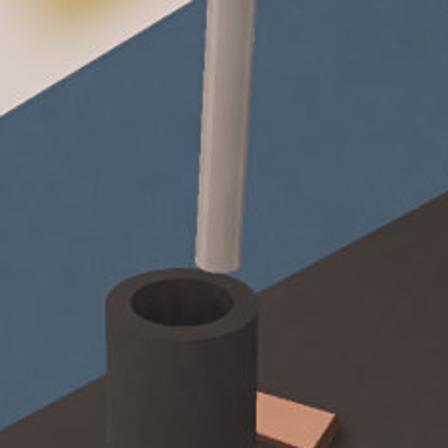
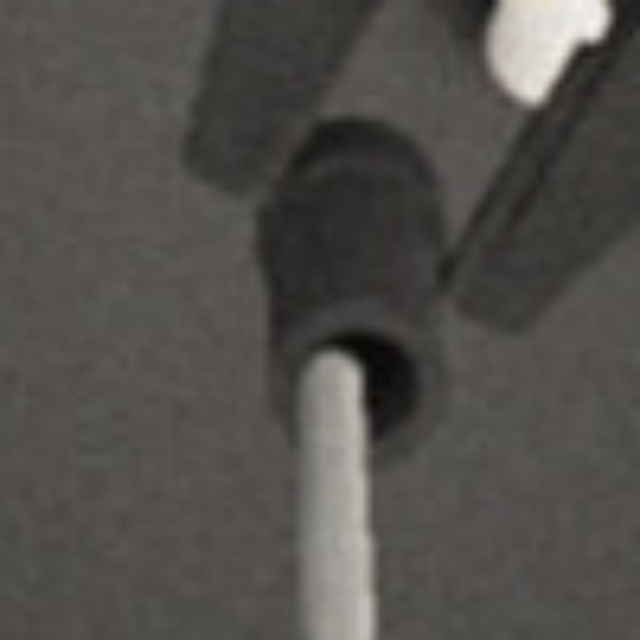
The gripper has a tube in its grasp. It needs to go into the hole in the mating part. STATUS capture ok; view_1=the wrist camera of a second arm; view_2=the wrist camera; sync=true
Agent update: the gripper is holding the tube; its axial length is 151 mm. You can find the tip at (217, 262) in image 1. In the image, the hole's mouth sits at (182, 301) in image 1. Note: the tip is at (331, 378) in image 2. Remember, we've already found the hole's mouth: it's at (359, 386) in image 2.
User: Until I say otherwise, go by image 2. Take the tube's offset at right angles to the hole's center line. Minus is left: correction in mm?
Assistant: 2.1 mm
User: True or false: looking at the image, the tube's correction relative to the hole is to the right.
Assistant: True
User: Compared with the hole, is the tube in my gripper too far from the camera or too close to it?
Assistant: It's too close to the camera.
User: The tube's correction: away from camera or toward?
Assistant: Away from the camera.
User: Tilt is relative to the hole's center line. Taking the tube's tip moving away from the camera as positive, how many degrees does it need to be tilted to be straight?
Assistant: -4.0°
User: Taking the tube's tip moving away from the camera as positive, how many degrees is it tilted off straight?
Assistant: 4.0°
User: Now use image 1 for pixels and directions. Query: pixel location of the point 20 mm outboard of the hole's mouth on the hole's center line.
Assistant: (182, 91)
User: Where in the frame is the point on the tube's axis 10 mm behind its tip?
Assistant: (223, 158)
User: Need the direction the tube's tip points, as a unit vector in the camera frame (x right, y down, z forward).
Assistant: [-0.04, 0.96, 0.26]
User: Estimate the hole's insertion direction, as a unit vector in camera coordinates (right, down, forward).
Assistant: [0.00, 0.98, 0.20]
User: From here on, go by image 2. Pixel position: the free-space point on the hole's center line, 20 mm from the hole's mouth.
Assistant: (365, 498)
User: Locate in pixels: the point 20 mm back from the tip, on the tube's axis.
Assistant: (333, 474)
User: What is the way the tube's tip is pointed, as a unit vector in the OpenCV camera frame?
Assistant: [-0.03, -0.27, 0.96]
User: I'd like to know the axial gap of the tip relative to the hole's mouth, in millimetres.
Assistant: 4.4
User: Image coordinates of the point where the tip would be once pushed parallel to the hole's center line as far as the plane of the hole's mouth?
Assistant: (330, 355)
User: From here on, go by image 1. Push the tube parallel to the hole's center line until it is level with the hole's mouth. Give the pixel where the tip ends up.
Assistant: (217, 307)
